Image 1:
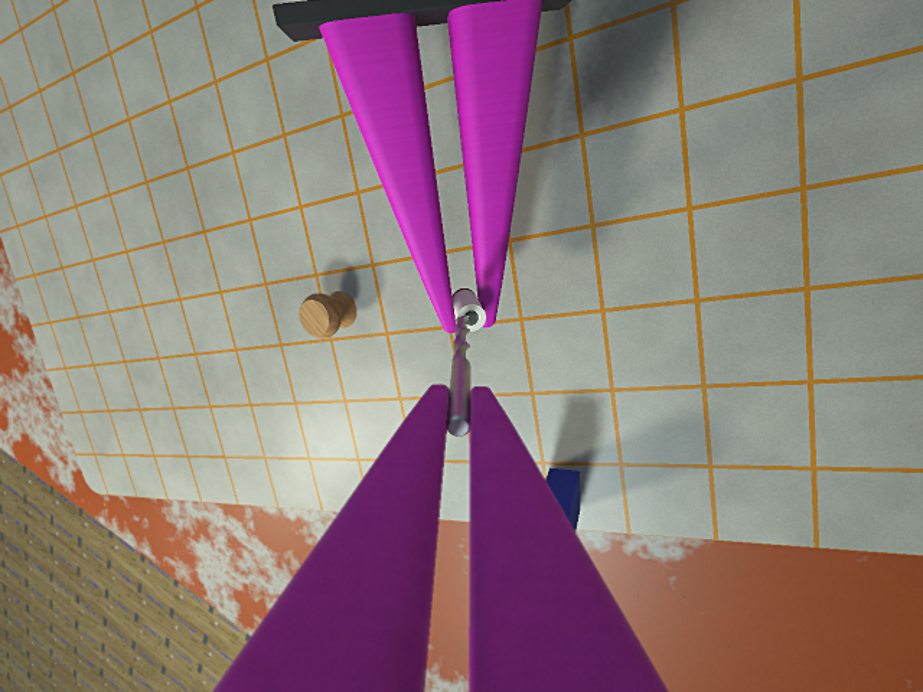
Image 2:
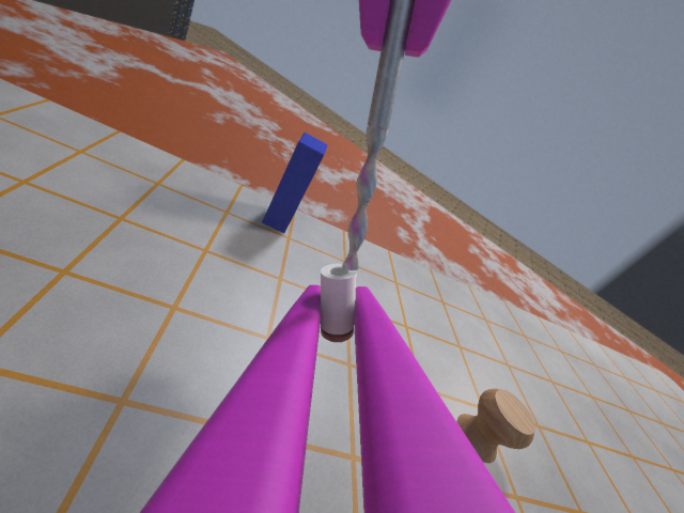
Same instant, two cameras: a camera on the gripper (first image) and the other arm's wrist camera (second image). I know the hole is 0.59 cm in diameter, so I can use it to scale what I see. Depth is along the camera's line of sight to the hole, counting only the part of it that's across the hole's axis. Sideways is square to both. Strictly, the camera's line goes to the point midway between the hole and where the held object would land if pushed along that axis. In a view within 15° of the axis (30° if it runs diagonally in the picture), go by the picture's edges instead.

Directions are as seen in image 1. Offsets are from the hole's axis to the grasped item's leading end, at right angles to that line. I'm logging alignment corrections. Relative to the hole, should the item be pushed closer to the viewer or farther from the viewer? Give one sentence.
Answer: It should be pushed farther from the viewer.

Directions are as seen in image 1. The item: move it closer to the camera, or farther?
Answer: Farther

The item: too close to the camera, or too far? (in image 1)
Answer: Too close

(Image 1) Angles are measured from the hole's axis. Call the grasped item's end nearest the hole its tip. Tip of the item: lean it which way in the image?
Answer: Left

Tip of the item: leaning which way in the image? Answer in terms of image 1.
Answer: Right

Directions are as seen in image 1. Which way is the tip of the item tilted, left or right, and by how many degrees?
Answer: Right, 7 degrees

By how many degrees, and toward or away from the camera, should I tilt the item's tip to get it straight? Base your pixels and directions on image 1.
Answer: 3 degrees, toward the camera.

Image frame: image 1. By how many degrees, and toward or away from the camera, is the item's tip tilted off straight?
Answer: 3 degrees, away from the camera.

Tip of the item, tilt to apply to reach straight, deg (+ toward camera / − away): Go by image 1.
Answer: 3°

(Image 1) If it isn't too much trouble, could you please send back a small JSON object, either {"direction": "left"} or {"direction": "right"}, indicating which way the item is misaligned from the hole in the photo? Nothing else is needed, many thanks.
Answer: {"direction": "left"}
